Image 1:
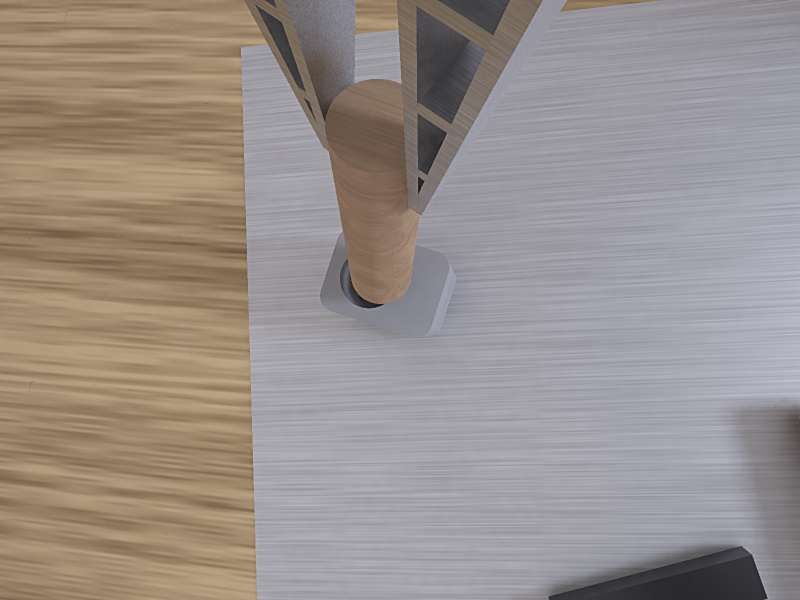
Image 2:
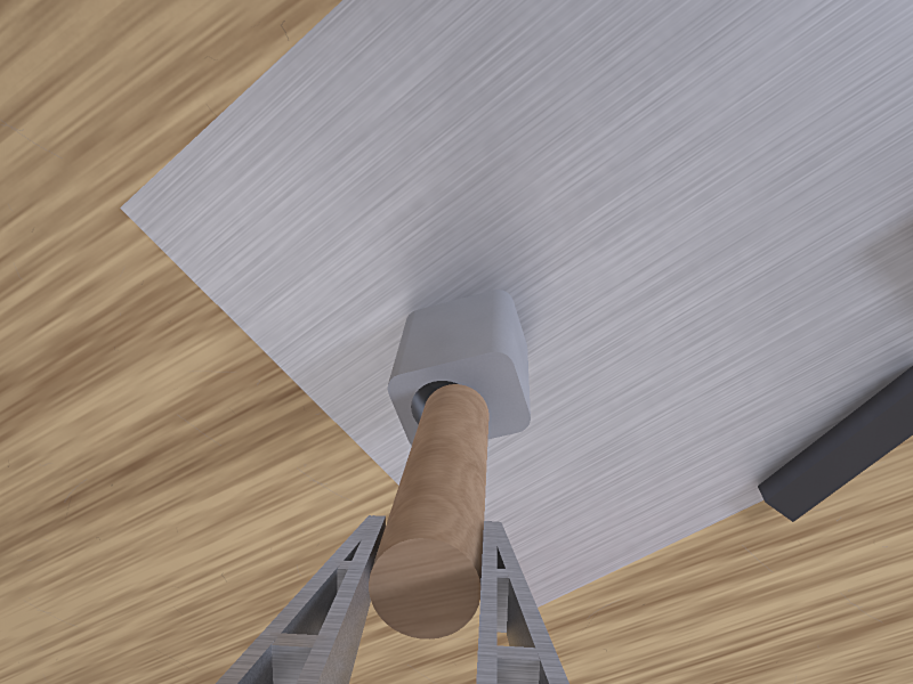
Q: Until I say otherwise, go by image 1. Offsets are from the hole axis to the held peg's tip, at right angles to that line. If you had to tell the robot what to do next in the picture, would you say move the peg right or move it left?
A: I'd say move it left.

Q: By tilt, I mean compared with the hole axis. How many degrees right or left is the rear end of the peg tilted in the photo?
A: 9° right.

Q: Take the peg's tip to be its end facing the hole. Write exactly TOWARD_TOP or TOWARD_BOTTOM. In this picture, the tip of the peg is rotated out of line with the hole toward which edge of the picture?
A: TOWARD_BOTTOM

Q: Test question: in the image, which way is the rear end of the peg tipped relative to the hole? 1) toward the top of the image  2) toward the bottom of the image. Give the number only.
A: 1
